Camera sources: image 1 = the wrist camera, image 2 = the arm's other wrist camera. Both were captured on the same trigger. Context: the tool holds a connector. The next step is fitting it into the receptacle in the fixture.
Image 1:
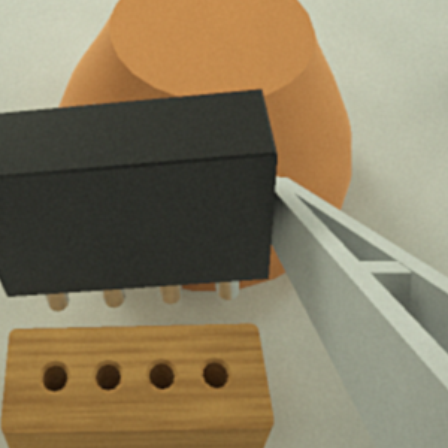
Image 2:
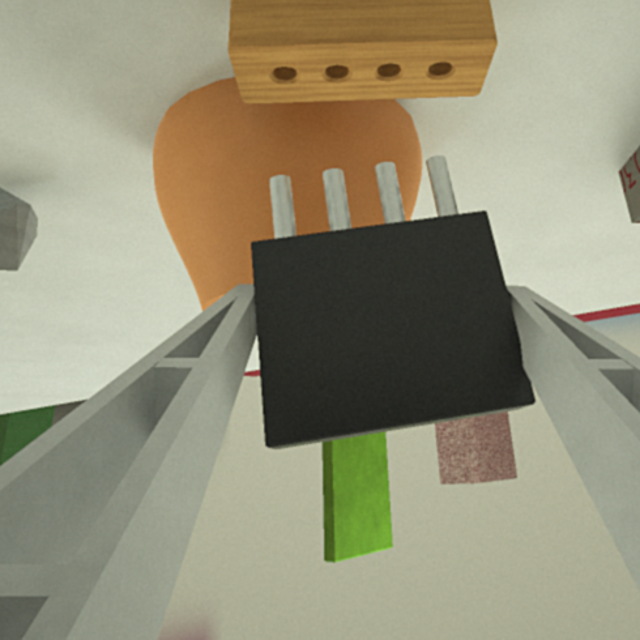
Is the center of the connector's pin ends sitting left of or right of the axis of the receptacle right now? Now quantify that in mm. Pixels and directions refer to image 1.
Right, 0.9 mm

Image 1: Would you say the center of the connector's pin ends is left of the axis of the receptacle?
No

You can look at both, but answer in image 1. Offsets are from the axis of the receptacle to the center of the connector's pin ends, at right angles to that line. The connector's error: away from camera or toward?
Away from the camera.

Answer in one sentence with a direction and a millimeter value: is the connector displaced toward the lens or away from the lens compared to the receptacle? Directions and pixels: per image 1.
It is displaced 5.8 mm away from the lens.

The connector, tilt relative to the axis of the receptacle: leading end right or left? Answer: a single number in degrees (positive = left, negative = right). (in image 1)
-5.6

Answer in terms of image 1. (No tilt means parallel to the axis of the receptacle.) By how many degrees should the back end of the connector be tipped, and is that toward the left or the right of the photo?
5.6°, toward the right.
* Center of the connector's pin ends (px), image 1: (142, 295)
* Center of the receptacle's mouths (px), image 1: (135, 375)
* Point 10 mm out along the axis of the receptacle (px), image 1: (135, 347)
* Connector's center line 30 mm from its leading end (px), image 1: (118, 170)
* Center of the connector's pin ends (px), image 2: (358, 169)
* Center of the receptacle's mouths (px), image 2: (363, 73)
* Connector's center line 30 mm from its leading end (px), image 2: (392, 373)
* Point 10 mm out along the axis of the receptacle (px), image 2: (366, 129)
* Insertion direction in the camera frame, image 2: [-0.05, -0.90, 0.44]
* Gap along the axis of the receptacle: 13.6 mm
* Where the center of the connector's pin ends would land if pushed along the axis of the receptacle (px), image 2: (354, 94)
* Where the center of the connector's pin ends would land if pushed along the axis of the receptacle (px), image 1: (141, 336)
